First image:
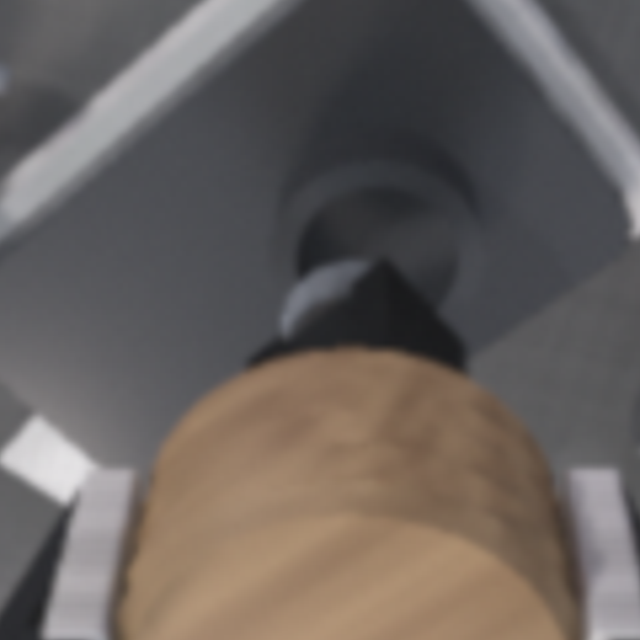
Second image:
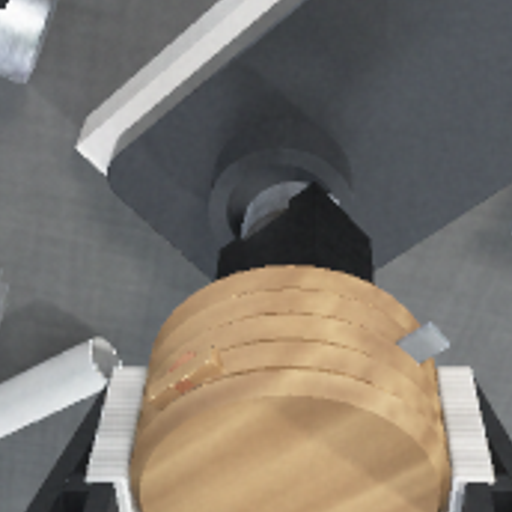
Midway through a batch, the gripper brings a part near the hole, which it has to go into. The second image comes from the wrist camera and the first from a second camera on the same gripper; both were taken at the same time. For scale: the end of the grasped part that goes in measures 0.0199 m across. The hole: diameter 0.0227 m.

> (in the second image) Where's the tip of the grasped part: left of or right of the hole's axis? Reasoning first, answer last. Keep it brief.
Tip at [294, 224], hole at [281, 214]
Gap along the axis ≈ 10.3 mm
Pushed straight in, it lands at [295, 196]
Its miss has a component of 13.2 px right
Scale that way ≈ 4.92 px/mm
Offset = 13.2 / 4.92 = 2.7 mm
=> Right
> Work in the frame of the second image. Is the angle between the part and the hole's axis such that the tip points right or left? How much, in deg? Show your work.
Tip at [294, 224]
50 mm back along its center line: [291, 404]
If it were straight, that would be at [291, 404]
The difference has a component of 0.0 px left
At about 6.49 px/mm, that's 0.0 / 6.49 = 0.0 mm
Its back end leans asin(0.0 / 50) = 0° that way
=> 0°
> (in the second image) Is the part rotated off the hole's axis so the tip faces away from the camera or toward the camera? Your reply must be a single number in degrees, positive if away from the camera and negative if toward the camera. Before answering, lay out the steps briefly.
If it were straight, the part would be seen about 33° from end-on
It's seen about 33° from end-on
Its back end leans 33 - 33 = 0°
=> 0
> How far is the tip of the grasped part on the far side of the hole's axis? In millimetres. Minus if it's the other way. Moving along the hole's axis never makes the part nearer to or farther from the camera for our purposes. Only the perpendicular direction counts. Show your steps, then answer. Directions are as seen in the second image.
The second image: tip at [294, 224], hole at [281, 214]
The first image: tip at [356, 324], hole at [377, 262]
Let g be the gap along the axis, d the offset away from the second image's camera, and s the offset to the right in the second image
s ≈ 2.7 mm
In the second image it looks 1.9 mm out along the axis: 0.54 g + 0.84 d - 0.01 s = 1.9
In the first image it looks 8.3 mm out along the axis: 0.45 g - 0.89 d - 0.04 s = 8.3
Solving: g = 10.2 mm, d = -4.3 mm
=> -4.3
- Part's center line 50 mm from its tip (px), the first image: [351, 558]
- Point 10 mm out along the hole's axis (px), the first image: [377, 296]
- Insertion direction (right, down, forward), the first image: [0.00, -0.58, 0.81]
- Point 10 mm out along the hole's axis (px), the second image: [280, 241]
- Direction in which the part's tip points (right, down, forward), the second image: [0.00, -0.67, 0.74]
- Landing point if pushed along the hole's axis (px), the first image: [357, 288]
